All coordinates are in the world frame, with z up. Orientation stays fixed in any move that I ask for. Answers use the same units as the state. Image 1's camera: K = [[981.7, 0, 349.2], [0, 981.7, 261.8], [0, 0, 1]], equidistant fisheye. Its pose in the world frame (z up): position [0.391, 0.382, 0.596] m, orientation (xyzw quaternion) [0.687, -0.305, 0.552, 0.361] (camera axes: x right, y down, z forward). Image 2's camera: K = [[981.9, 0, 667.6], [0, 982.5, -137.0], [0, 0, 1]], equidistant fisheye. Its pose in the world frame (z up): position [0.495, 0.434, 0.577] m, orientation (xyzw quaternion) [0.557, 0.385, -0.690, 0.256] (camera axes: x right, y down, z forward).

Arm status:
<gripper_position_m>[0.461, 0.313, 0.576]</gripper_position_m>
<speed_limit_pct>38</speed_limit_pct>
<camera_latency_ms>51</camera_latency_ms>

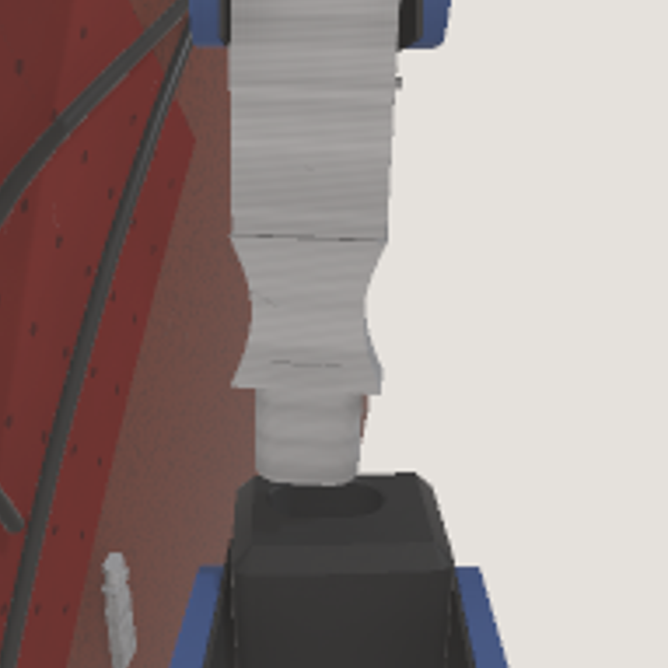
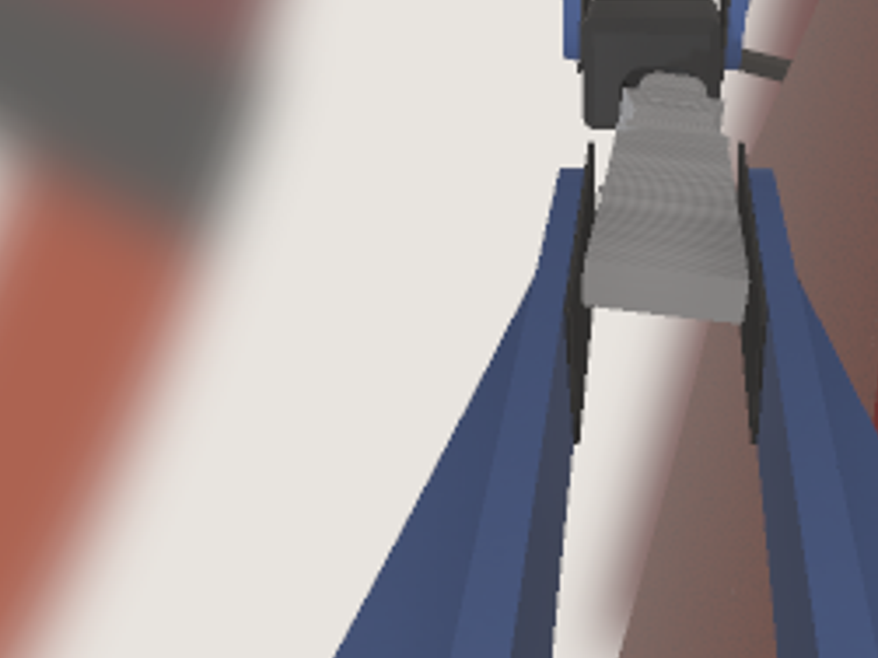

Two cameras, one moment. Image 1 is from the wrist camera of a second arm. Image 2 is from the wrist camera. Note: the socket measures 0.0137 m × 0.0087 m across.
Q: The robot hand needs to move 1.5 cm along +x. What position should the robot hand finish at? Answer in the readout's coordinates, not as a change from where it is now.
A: [0.476, 0.313, 0.576]
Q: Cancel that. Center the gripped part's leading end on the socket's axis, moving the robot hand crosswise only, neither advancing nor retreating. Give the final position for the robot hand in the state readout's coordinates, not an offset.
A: [0.463, 0.312, 0.578]
